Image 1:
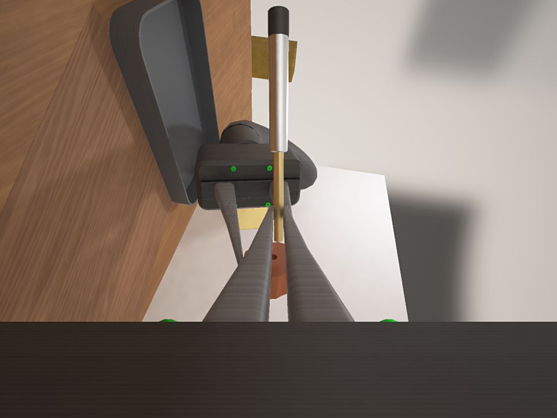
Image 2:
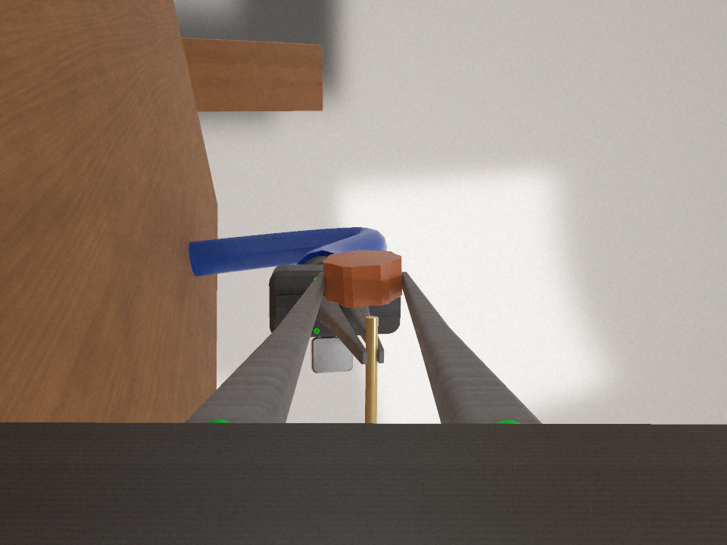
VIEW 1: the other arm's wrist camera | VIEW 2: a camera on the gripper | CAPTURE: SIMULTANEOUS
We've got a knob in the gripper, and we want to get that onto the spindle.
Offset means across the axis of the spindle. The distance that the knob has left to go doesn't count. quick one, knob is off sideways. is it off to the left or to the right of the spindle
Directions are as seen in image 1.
to the left

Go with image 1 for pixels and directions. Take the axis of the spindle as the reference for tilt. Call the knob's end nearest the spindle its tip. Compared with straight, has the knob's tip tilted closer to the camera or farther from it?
Closer to the camera.

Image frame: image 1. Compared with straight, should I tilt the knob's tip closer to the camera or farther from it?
Farther from the camera.

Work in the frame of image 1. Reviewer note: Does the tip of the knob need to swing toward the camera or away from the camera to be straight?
The tip needs to swing 10° away from the camera.

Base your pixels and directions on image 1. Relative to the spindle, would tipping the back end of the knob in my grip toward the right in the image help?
Yes

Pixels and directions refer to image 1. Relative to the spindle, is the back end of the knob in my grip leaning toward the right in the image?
No

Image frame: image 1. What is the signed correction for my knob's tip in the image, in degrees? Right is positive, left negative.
-5°
